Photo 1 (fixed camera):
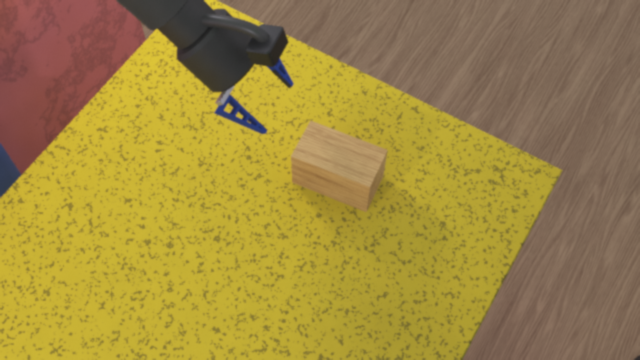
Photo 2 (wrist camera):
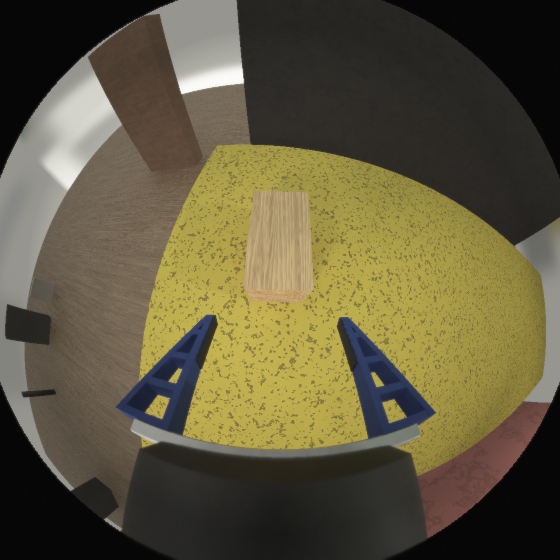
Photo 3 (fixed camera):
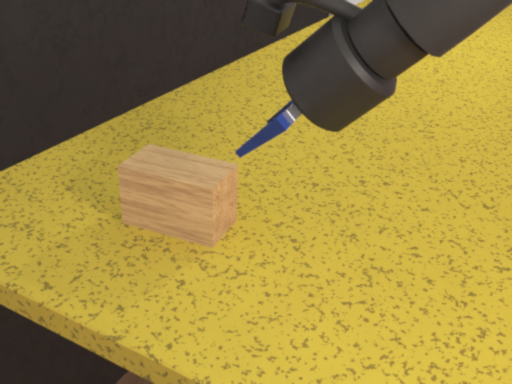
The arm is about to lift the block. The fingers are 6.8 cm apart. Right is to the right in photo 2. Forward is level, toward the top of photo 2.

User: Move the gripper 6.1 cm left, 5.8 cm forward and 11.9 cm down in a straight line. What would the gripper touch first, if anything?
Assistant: The block
